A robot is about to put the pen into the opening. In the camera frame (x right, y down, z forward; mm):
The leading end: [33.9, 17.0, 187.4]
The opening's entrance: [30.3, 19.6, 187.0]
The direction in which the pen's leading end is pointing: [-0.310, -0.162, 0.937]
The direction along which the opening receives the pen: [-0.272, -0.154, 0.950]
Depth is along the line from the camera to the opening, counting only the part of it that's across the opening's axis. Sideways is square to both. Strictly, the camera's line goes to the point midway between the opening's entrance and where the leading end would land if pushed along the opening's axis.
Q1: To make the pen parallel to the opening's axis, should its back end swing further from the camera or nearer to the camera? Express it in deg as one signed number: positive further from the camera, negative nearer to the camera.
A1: -2
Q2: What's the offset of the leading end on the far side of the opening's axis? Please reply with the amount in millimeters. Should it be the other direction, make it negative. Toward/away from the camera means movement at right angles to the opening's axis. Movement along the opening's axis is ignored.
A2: 2
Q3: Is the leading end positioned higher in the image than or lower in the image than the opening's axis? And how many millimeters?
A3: 4 mm higher
